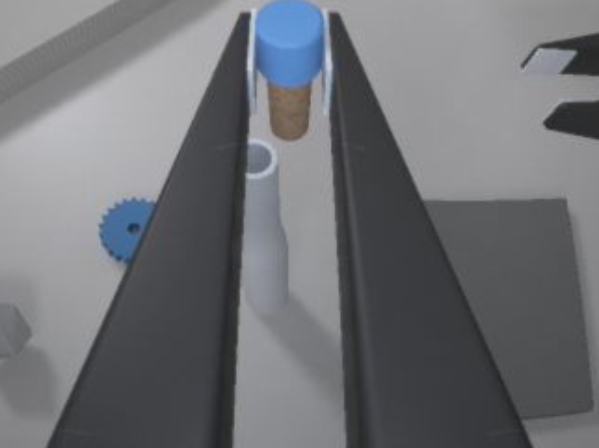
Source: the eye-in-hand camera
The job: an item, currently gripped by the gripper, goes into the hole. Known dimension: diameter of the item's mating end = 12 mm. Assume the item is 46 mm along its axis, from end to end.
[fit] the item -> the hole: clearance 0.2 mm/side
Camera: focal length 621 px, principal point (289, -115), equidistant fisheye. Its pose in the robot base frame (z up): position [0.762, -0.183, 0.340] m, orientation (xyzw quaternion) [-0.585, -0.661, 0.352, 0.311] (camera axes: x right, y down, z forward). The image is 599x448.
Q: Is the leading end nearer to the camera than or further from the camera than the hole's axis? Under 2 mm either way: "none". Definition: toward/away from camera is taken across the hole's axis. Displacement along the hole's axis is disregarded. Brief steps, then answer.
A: Leading end at (289, 125), hole at (253, 158)
Gap along the axis ≈ 33.1 mm
Pushed straight in, it lands at (289, 179)
Its miss has a component of 22.1 px nearer to the camera
Scale that way ≈ 2.5 px/mm
Offset = 22.1 / 2.5 = 8.8 mm
So: Nearer
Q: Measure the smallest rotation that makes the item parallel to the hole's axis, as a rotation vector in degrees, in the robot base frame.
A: [0, 0, 0]
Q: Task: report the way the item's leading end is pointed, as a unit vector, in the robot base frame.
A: [0.00, 0.00, -1.00]
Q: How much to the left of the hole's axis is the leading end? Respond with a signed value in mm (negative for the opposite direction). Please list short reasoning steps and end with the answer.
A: Leading end at (289, 125), hole at (253, 158)
Gap along the axis ≈ 33.1 mm
Pushed straight in, it lands at (289, 179)
Its miss has a component of 35.0 px to the right
Scale that way ≈ 2.98 px/mm
Offset = 35.0 / 2.98 = 11.7 mm
So: -11.7
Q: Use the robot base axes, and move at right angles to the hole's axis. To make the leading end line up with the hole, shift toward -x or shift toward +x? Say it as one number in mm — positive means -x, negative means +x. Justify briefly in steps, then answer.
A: Move to the right ≈ -11.7 mm, along [-0.18, 0.98, 0.00]
Move further from the camera ≈ 8.9 mm, along [-0.98, -0.18, 0.00]
x: -11.7 × -0.18 + 8.9 × -0.98 = -6.6 mm
So: 6.6
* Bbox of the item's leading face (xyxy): [270, 110, 308, 141]
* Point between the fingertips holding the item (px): (289, 31)
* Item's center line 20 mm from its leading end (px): (289, 84)
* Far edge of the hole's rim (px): (253, 143)
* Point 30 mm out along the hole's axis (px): (249, 108)
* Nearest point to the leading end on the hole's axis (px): (248, 102)
